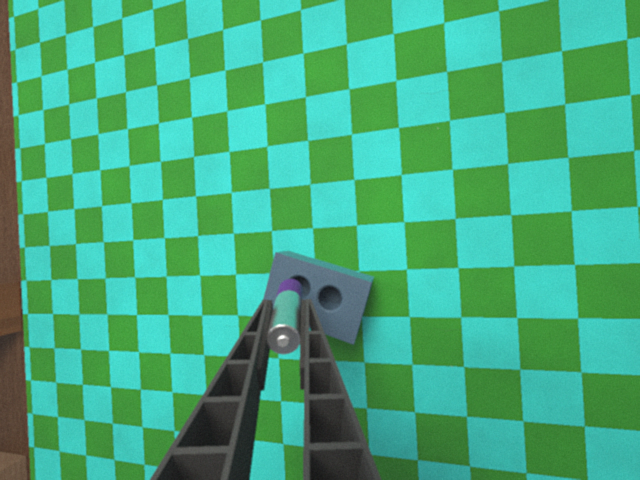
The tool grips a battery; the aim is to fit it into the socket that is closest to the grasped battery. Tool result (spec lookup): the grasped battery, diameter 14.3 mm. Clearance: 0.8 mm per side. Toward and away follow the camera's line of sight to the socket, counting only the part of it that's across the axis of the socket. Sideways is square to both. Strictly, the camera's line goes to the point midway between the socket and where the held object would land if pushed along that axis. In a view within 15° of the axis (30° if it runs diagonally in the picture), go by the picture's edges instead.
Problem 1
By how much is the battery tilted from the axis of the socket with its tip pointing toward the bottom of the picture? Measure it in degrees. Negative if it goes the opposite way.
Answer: -20
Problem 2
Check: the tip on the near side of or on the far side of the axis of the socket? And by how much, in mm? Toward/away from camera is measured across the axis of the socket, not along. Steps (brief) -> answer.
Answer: Tip at [290, 289], socket at [298, 288]
Gap along the axis ≈ 23.8 mm
Pushed straight in, it lands at [302, 283]
Its miss has a component of 5.7 px to the near side
Scale that way ≈ 1.42 px/mm
Offset = 5.7 / 1.42 = 4.0 mm
=> Near side, 4.0 mm
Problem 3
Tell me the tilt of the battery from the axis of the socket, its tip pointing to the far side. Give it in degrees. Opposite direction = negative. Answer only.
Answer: 7
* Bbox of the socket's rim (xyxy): [287, 276, 309, 300]
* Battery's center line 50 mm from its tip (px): [283, 340]
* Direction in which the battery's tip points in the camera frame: [-0.04, -0.26, 0.97]
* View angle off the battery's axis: 25°
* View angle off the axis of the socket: 20°
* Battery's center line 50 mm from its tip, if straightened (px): [250, 310]
